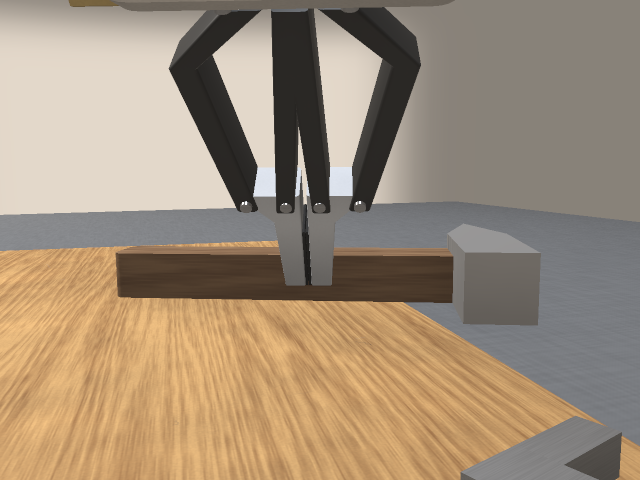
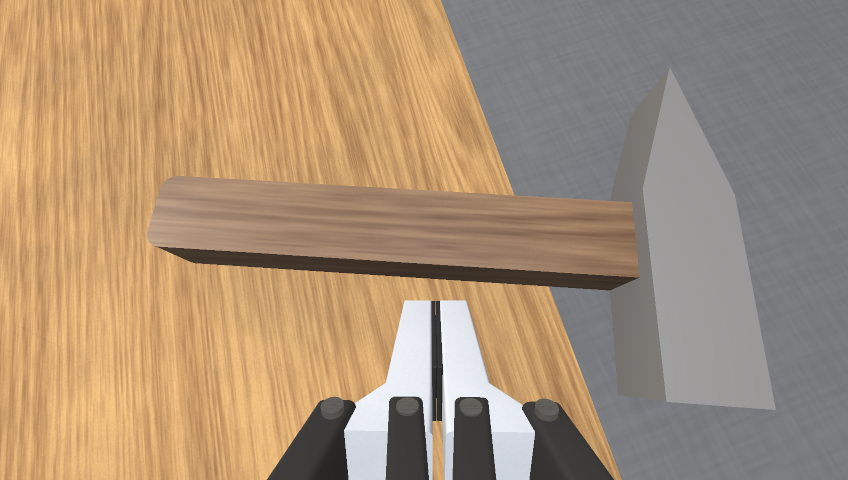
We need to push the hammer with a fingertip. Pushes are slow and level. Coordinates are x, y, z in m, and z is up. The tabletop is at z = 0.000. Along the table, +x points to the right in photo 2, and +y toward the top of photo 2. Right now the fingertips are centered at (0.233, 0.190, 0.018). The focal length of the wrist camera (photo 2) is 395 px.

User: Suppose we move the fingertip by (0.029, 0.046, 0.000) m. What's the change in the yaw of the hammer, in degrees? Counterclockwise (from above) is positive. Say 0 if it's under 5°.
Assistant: -31
